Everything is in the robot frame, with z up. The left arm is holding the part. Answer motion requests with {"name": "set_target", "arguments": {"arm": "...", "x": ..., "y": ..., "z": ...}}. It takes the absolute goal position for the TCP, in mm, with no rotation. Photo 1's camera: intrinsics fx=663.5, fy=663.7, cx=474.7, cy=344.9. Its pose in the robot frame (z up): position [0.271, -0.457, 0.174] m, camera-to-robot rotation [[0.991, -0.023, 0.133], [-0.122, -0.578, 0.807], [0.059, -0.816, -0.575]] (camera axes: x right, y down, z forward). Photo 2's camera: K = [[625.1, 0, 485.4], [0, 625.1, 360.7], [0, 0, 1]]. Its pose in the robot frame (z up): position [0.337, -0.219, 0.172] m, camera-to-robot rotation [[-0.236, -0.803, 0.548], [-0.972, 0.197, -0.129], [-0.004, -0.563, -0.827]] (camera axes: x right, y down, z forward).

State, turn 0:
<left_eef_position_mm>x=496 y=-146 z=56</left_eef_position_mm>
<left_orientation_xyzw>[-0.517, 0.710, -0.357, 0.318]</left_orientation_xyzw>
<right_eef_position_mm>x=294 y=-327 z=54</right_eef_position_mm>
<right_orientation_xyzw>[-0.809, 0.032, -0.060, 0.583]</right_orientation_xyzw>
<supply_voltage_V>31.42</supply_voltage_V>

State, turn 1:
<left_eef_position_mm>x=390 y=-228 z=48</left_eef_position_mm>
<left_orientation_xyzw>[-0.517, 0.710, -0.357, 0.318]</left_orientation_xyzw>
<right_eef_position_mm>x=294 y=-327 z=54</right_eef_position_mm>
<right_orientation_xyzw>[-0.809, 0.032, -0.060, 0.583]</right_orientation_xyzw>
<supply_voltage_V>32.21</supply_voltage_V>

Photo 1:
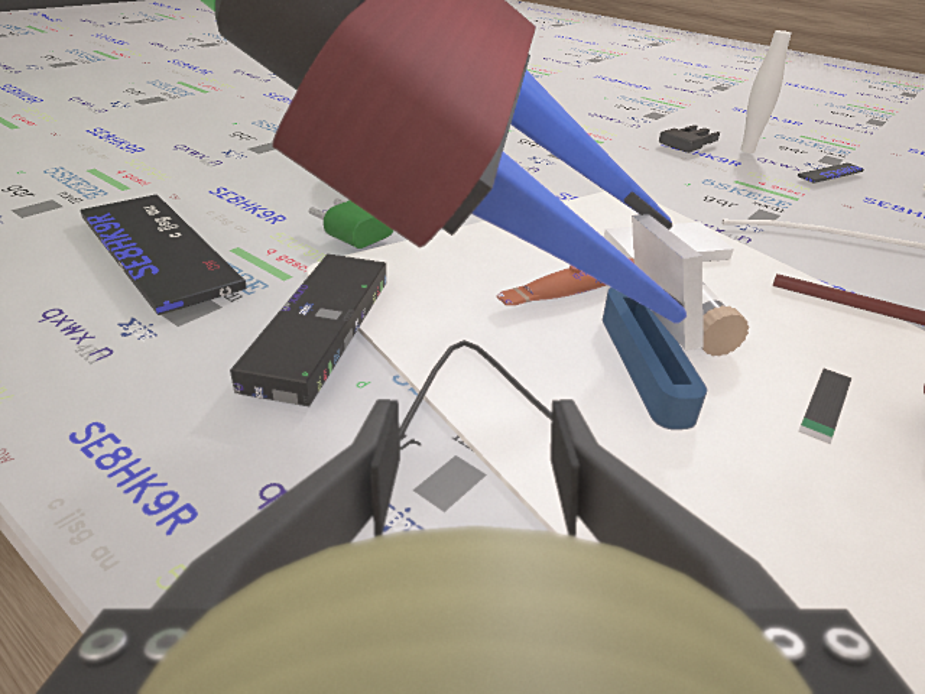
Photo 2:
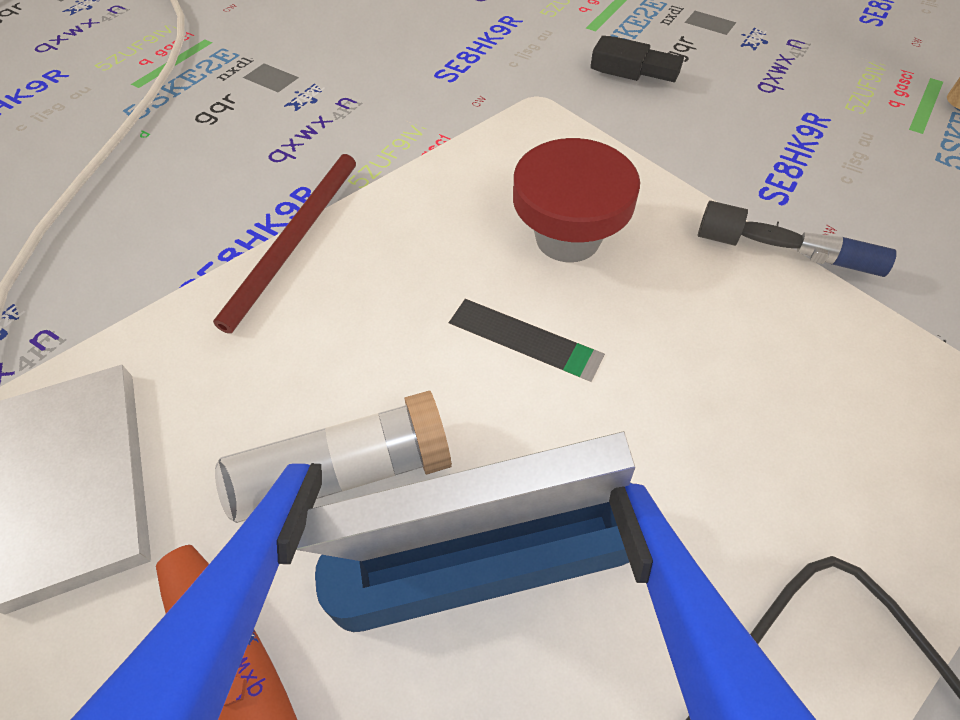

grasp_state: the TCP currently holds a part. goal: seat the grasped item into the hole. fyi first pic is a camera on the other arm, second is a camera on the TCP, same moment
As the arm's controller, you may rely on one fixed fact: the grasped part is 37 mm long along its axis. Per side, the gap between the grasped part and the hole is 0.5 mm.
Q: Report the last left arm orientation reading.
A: [-0.517, 0.710, -0.357, 0.318]
